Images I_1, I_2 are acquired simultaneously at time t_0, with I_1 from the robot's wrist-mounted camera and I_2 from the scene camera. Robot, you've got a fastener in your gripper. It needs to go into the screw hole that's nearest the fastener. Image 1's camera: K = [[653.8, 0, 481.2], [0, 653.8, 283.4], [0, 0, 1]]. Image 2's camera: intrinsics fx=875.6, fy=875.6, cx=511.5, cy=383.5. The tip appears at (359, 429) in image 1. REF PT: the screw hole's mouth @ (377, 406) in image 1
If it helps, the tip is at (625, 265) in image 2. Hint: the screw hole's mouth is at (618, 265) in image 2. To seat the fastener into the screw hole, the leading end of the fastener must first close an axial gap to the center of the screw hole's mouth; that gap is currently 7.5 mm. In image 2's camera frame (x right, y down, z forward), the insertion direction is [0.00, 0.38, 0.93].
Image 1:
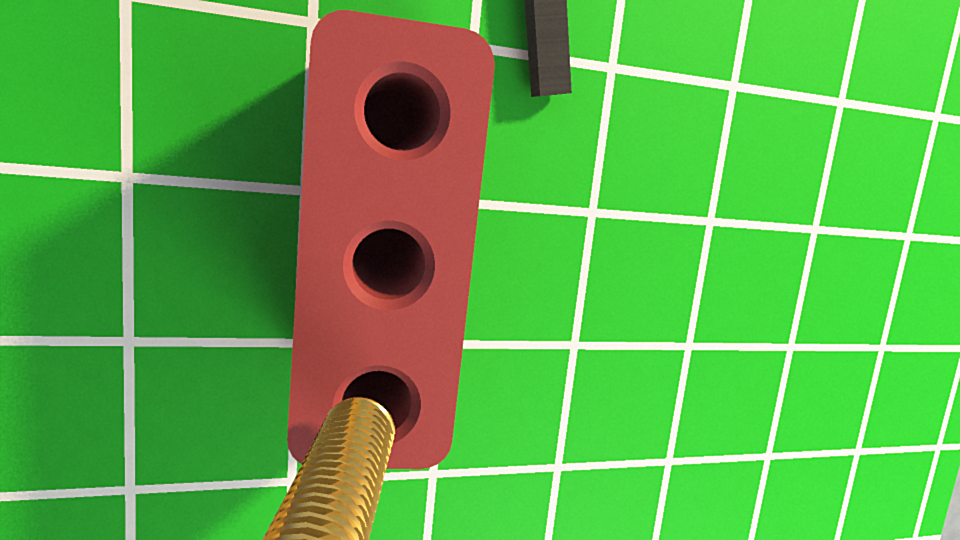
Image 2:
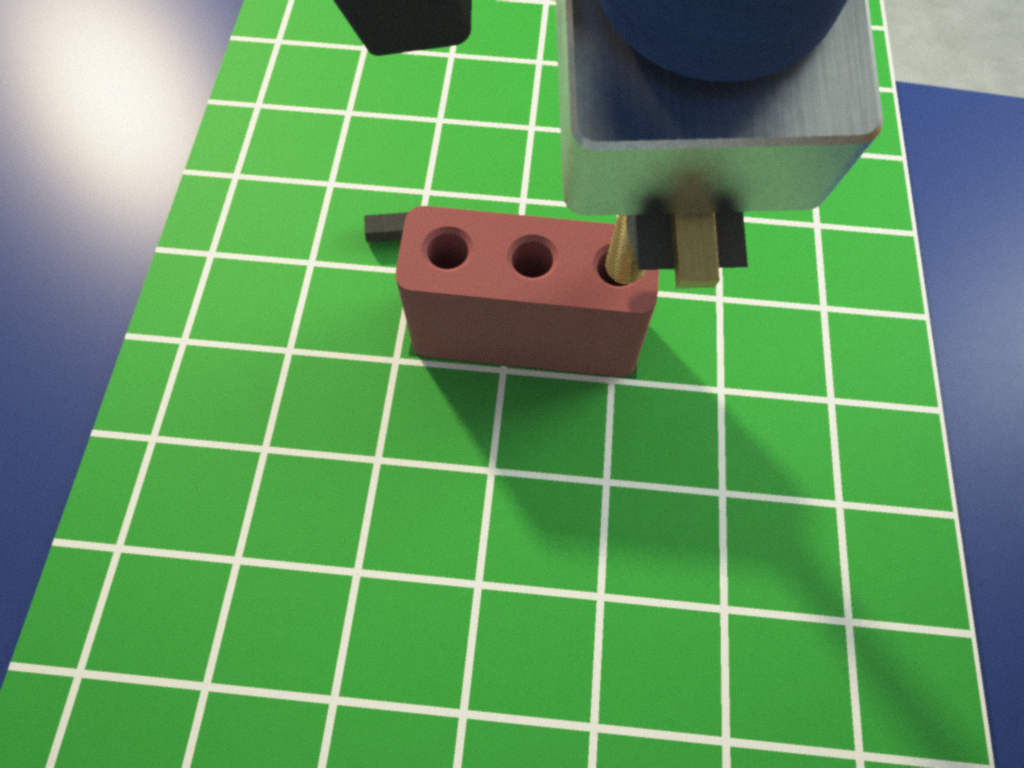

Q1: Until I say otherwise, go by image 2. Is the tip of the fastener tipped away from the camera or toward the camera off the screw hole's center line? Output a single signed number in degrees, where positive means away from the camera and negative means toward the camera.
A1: 10

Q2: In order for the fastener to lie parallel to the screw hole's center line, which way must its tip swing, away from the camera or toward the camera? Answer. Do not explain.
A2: Toward

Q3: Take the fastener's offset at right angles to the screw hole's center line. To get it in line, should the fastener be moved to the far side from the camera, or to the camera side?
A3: To the far side from the camera, 3.7 mm.

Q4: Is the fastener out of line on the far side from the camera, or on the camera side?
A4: On the camera side, 3.7 mm.

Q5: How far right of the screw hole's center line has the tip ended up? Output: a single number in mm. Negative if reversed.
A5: 2.7
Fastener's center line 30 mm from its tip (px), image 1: (332, 502)
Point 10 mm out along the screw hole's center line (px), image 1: (379, 425)
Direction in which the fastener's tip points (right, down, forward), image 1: [-0.02, -0.21, 0.98]
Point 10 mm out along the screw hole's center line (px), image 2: (621, 252)
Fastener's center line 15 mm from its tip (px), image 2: (630, 250)
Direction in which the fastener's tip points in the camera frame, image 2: [0.01, 0.21, 0.98]
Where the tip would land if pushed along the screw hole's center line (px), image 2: (623, 275)
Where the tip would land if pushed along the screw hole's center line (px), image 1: (359, 415)
